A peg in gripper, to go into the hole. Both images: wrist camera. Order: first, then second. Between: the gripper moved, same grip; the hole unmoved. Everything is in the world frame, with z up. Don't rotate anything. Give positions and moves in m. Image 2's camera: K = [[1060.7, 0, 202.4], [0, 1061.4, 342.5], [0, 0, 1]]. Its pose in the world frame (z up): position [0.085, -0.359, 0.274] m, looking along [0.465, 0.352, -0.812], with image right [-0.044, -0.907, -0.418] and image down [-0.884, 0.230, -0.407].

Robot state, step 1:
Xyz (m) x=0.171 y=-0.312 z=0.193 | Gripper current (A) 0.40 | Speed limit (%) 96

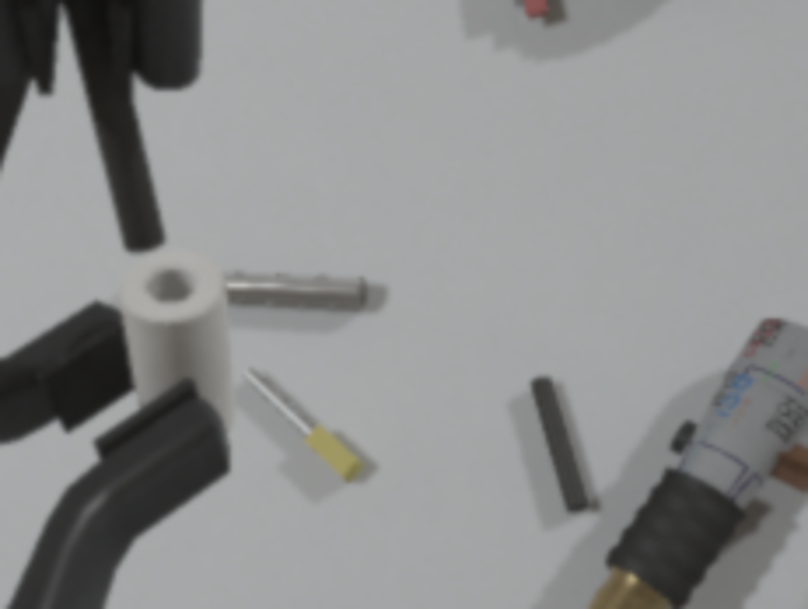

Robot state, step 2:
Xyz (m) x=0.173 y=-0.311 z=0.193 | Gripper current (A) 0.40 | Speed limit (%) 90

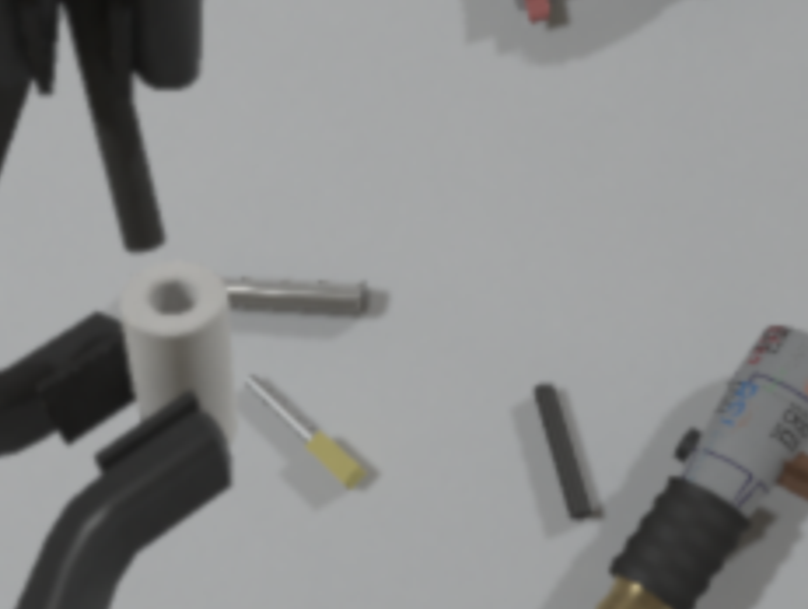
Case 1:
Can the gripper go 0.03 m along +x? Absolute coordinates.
x=0.203 y=-0.311 z=0.193
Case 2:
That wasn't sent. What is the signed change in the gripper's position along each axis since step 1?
x=0.002 y=0.001 z=0.000
